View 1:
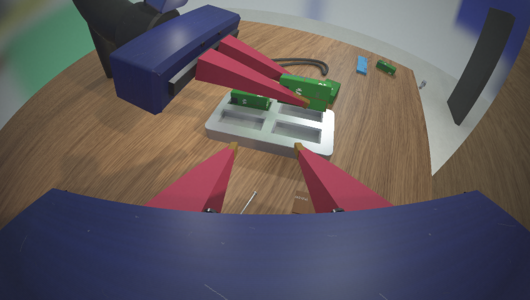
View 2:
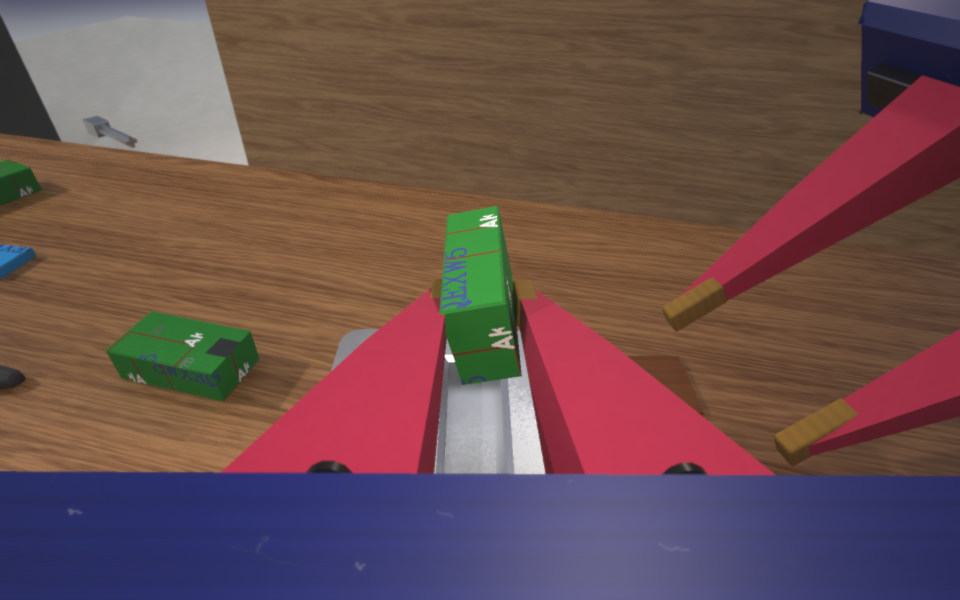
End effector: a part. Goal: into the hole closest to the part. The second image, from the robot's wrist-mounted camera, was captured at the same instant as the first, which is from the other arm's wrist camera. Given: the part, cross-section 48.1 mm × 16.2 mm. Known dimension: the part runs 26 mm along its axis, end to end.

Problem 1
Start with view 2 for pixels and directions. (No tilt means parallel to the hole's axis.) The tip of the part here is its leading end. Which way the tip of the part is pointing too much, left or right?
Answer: It points too much to the right.

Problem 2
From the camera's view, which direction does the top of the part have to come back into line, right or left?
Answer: Right

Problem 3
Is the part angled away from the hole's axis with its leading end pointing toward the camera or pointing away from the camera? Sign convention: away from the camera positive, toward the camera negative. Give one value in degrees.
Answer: 0.9

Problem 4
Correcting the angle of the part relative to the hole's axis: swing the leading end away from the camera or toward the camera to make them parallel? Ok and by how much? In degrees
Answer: toward, 0.9 degrees

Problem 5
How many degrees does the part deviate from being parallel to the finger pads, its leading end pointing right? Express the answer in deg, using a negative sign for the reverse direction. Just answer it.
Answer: 12.7

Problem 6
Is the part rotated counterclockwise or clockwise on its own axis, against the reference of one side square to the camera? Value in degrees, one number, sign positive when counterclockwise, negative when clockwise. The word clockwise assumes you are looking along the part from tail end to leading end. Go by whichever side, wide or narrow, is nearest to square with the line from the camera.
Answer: -7.9
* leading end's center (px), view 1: [302, 104]
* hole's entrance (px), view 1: [297, 130]
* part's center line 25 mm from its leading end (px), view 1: [306, 80]
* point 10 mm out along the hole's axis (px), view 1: [298, 124]
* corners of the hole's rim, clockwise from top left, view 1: [276, 120], [320, 129], [318, 142], [272, 132]
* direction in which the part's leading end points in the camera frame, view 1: [-0.08, 0.79, 0.61]
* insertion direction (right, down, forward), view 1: [-0.03, 0.64, 0.77]
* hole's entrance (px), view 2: [475, 411]
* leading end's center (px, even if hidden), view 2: [490, 323]
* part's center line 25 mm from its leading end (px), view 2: [473, 255]
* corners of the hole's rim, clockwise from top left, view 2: [448, 358], [501, 358], [508, 477], [441, 476]
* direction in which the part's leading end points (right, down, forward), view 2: [0.20, 0.77, 0.61]
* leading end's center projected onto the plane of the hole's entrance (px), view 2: [486, 412]
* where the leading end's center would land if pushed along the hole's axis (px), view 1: [296, 133]
